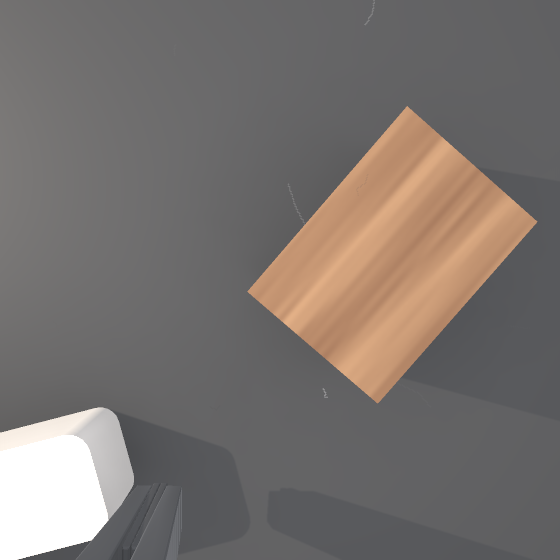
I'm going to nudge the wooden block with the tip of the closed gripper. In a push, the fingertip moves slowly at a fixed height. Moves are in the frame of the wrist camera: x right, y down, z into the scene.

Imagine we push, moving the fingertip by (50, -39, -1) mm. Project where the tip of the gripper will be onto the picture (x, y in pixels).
(377, 339)

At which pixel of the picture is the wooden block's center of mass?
(373, 257)

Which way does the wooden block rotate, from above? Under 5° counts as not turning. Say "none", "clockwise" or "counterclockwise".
counterclockwise
